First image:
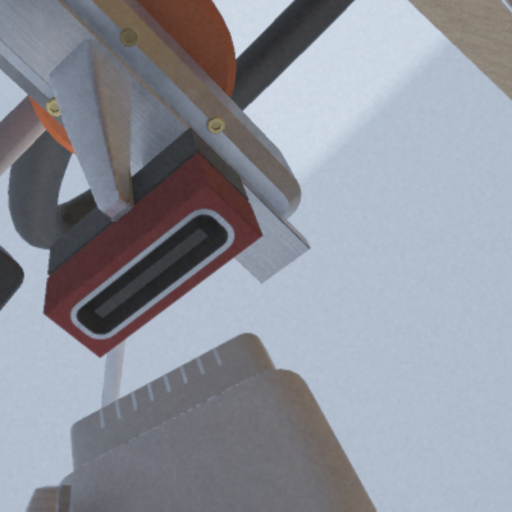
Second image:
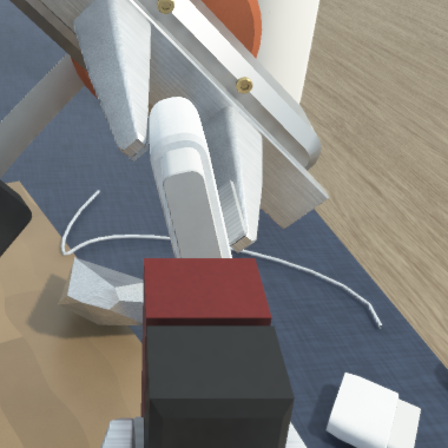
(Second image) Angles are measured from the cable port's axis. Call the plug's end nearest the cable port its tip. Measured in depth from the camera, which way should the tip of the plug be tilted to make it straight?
Away from the camera
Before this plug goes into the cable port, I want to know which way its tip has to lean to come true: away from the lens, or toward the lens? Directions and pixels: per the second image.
Away from the lens
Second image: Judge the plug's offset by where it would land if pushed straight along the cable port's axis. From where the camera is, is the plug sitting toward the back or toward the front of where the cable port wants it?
front
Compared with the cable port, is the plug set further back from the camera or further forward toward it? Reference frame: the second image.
Further forward
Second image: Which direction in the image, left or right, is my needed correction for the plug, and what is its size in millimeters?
Left, 3.8 mm
